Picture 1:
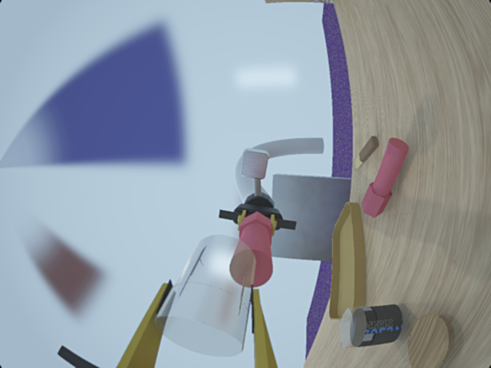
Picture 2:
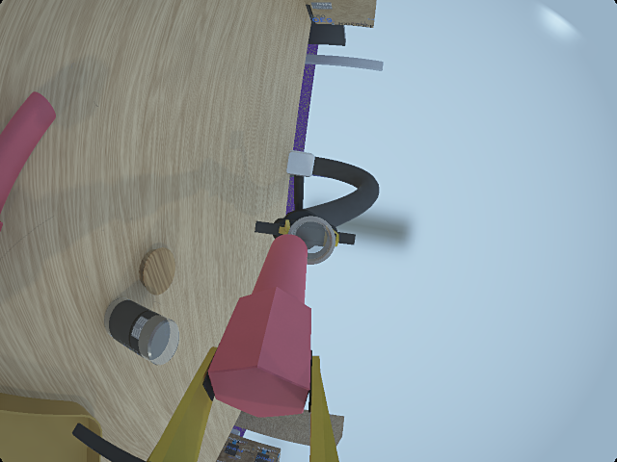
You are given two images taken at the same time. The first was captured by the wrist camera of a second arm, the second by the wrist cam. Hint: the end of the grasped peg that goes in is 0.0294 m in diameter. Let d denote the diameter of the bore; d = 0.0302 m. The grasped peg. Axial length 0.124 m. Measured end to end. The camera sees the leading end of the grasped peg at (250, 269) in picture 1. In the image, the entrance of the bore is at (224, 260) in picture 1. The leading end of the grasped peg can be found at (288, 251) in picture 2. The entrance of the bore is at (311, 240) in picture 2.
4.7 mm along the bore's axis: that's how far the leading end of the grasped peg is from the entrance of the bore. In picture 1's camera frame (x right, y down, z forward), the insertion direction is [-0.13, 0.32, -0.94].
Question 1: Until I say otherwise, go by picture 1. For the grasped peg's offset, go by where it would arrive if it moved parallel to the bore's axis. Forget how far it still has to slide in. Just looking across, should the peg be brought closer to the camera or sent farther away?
closer
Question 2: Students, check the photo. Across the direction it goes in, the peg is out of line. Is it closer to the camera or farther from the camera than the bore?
Farther
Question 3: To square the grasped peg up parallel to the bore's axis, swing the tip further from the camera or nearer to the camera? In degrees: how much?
further, 18 deg
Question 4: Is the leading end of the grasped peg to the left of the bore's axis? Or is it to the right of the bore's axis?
right
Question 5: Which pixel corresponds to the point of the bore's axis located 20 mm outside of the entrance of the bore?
(230, 241)
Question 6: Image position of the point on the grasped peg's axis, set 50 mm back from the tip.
(254, 245)
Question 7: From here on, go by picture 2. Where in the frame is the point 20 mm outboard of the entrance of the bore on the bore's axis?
(311, 242)
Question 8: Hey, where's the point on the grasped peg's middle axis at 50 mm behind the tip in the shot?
(280, 287)
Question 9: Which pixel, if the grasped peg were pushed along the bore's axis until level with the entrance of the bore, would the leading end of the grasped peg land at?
(289, 250)
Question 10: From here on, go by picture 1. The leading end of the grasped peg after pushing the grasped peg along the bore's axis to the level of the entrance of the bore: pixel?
(250, 274)
